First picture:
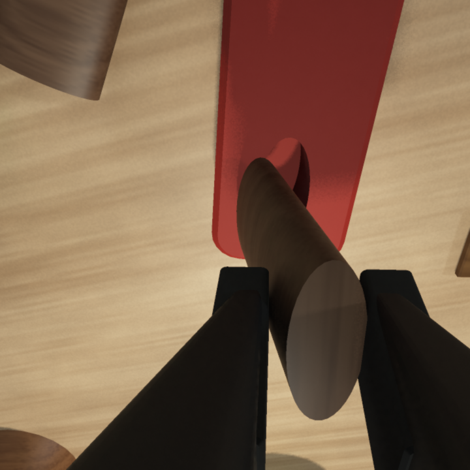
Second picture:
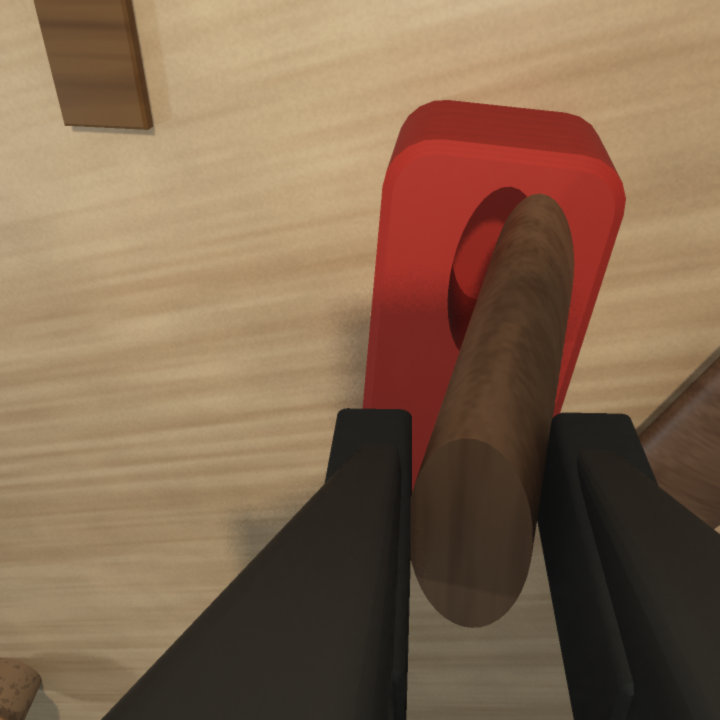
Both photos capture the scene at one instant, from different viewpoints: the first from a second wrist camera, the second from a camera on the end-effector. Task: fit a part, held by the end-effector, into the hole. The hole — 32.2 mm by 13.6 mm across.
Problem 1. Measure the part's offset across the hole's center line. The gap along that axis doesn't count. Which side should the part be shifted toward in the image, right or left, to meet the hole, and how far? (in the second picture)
Left, 5.8 mm
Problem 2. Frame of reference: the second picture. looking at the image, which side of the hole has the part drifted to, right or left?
right
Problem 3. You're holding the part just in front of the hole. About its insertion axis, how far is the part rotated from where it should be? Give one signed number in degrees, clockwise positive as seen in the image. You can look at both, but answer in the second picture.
-6.5°
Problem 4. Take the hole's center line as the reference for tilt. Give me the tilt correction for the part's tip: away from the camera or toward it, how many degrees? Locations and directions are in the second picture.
Away from the camera, 3.0°
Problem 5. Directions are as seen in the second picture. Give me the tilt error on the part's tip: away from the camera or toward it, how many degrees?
Toward the camera, 3.0°
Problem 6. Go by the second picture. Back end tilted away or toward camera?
away
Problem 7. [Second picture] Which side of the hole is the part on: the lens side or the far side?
the lens side
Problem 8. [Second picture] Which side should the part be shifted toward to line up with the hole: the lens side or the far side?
the far side
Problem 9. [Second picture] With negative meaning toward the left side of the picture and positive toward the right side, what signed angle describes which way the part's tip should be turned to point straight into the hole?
-10.9°
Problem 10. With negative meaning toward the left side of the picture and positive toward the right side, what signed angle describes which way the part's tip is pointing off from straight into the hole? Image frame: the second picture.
+10.9°
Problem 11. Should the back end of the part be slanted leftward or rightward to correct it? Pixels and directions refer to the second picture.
It should be slanted rightward.
